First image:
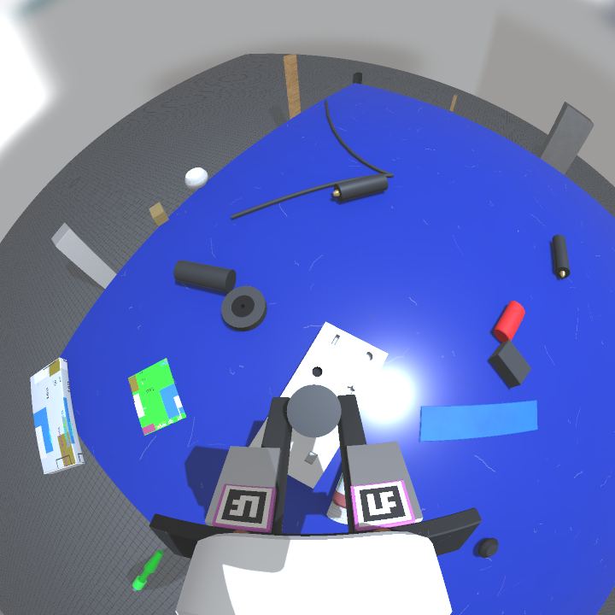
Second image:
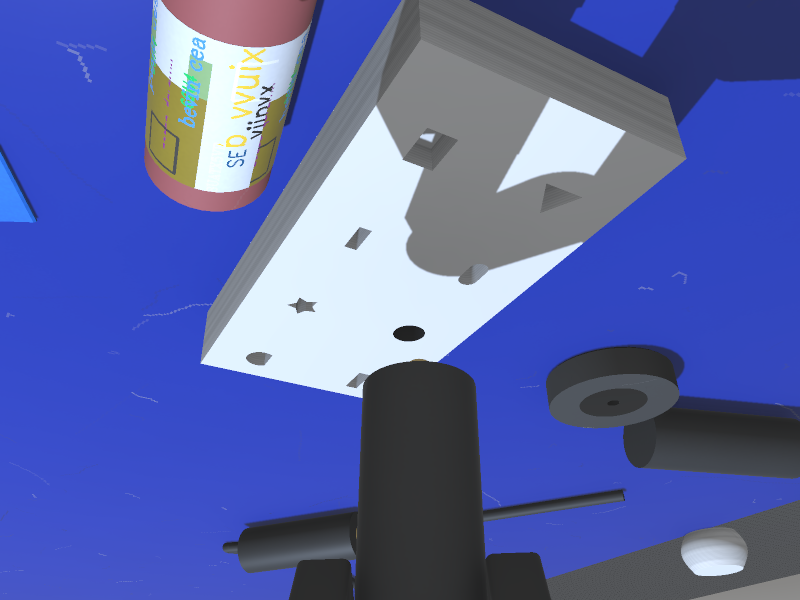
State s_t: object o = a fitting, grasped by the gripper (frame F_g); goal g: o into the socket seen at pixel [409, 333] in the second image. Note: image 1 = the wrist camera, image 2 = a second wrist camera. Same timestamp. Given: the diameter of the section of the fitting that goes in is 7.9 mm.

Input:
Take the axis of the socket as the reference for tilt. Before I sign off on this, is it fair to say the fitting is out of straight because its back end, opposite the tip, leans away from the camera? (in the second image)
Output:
No
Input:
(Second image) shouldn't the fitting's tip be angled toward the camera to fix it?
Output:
yes
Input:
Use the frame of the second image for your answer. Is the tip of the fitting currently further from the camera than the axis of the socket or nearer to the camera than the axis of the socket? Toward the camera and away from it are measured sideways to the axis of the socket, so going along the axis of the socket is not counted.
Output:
nearer
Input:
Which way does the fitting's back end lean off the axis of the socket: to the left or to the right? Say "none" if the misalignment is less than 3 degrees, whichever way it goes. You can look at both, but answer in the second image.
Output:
none
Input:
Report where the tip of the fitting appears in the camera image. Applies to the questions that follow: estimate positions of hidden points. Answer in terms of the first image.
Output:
(314, 412)
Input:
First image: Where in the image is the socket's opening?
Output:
(317, 371)
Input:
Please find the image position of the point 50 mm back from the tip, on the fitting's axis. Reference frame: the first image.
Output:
(314, 411)
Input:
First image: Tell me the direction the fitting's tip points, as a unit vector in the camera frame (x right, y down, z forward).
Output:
[0.02, 0.39, 0.92]
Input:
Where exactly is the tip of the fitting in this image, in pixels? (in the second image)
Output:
(419, 364)
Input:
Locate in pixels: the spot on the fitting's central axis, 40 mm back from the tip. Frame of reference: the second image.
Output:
(420, 565)
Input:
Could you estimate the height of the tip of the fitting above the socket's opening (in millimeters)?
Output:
26.4 mm
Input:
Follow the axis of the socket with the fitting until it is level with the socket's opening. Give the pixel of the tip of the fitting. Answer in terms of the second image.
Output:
(415, 258)
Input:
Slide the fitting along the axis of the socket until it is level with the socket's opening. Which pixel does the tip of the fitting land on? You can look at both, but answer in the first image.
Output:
(315, 413)
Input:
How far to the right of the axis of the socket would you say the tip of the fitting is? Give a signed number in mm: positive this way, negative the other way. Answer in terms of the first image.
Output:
-1.9
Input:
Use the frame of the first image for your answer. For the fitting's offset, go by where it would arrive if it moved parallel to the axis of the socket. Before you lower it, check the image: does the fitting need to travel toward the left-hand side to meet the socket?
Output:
No
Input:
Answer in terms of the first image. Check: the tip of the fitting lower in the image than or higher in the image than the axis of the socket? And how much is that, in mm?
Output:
lower, 33.0 mm
